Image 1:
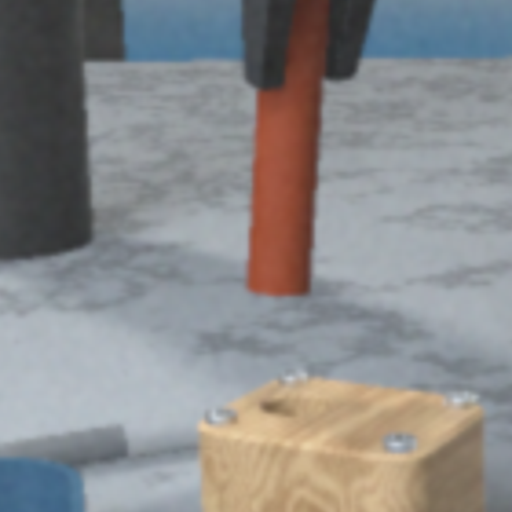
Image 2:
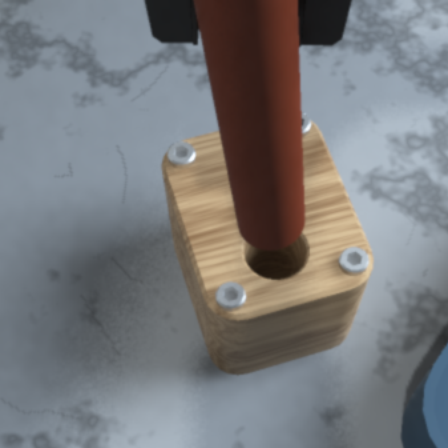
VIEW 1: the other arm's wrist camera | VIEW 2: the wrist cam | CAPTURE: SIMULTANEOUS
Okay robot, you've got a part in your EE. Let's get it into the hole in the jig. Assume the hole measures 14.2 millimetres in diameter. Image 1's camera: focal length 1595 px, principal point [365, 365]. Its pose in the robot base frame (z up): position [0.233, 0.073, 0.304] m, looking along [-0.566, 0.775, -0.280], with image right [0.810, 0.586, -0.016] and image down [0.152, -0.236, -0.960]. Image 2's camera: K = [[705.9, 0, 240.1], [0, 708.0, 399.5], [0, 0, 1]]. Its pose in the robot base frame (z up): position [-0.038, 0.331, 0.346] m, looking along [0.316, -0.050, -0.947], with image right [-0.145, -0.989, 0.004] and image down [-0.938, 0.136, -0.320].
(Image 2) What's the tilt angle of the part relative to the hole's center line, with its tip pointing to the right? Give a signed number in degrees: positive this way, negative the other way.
6
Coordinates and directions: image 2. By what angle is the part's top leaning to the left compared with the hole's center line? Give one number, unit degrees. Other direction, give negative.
6
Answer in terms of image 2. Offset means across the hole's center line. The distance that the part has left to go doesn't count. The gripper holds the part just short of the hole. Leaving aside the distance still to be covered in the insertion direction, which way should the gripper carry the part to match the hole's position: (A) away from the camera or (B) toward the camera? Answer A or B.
A
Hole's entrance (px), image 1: [296, 404]
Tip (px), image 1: [278, 290]
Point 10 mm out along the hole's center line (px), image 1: [295, 356]
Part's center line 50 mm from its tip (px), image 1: [293, 36]
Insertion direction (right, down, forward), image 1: [0.02, 0.96, 0.28]
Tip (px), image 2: [271, 220]
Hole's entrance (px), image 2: [275, 250]
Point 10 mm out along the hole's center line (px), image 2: [277, 225]
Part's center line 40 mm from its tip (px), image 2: [252, 55]
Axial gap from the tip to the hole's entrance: 22.0 mm
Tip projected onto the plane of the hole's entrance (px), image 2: [266, 276]
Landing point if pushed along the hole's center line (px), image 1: [281, 395]
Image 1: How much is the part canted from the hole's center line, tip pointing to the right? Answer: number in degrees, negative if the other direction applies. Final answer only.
-5
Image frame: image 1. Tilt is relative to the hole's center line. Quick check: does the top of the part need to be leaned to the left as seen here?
Yes.
